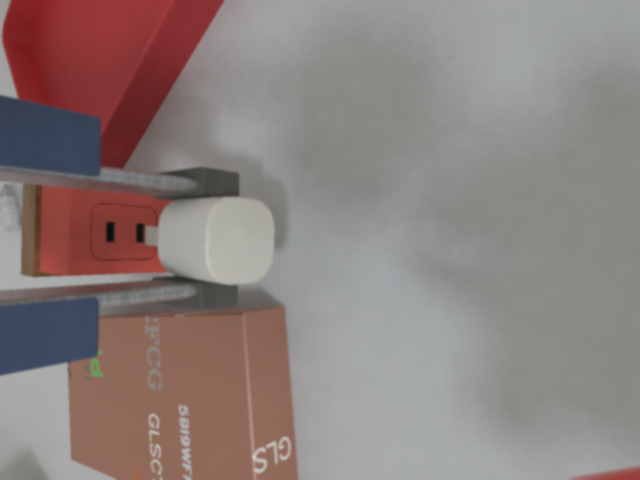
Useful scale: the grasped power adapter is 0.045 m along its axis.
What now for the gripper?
Tilt the grasped power adapter's rear end 2.8° away from the viewer, pivoting on its tip. Shift the grasped power adapter 1.0 mm toward the top of the picture and 5.0 mm away from the viewer. Then push it straight in.

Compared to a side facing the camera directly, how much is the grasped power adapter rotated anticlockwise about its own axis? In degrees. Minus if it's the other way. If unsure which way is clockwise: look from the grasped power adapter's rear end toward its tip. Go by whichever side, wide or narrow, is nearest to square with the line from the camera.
+2.4
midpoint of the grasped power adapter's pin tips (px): (164, 235)
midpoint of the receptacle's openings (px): (125, 232)
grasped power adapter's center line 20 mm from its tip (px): (195, 237)
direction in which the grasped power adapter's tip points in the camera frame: [-0.74, -0.04, 0.67]
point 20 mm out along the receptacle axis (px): (151, 233)

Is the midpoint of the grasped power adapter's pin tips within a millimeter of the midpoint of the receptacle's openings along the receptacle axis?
no
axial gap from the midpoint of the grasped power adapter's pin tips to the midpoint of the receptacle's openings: 36.9 mm
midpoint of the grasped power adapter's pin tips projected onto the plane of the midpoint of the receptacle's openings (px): (113, 234)
